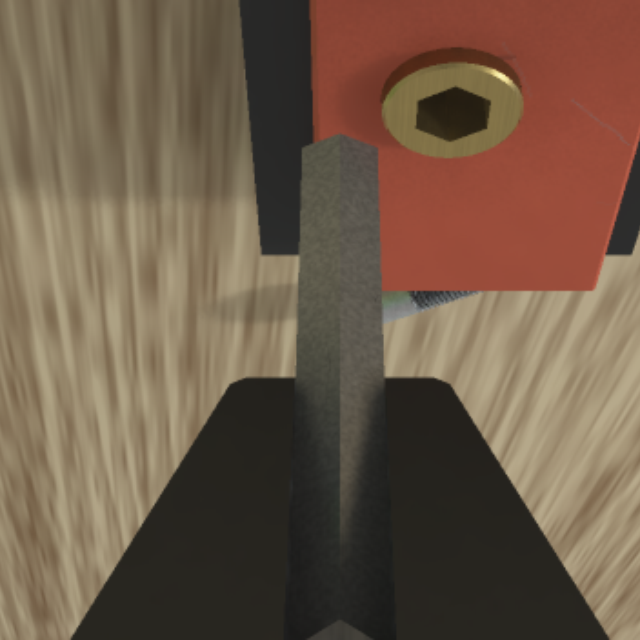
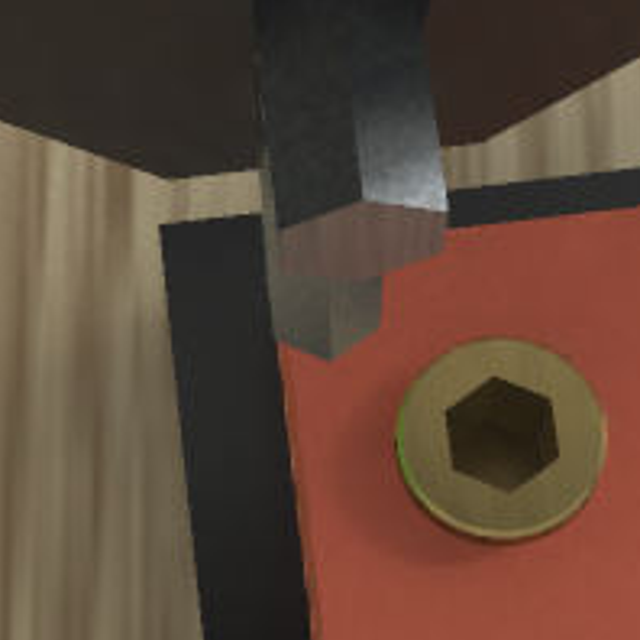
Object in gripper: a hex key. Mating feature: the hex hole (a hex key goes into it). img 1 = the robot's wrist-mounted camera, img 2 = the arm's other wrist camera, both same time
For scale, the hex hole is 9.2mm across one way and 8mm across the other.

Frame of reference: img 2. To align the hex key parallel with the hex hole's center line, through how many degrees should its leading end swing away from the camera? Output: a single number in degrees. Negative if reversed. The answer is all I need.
0.0
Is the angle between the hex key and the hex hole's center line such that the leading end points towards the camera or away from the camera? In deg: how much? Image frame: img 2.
0.0°
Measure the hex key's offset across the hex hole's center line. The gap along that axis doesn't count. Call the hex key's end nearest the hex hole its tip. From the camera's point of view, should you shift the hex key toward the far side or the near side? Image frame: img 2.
The near side
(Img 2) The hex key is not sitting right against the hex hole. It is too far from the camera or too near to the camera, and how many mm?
Too far from the camera, by 3.7 mm.
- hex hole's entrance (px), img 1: (452, 114)
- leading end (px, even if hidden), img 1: (340, 157)
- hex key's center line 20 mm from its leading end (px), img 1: (340, 335)
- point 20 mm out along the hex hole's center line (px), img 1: (466, 267)
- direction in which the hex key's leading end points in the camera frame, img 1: [0.00, -0.73, 0.68]
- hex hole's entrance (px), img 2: (502, 434)
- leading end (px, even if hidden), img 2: (323, 307)
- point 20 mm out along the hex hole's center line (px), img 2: (526, 333)
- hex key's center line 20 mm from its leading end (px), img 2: (321, 178)
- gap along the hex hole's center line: 11.6 mm
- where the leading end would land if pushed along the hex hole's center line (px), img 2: (324, 368)
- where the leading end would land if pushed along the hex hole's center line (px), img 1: (340, 72)
